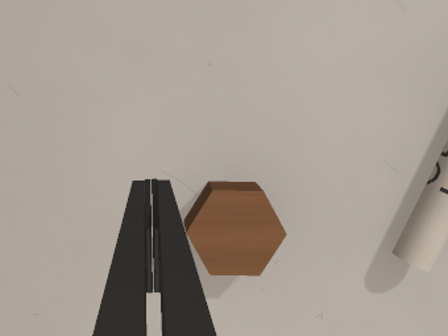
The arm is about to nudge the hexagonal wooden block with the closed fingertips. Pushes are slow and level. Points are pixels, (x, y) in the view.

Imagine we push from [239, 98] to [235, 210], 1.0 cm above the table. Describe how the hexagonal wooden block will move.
It slides along with almost no turn.
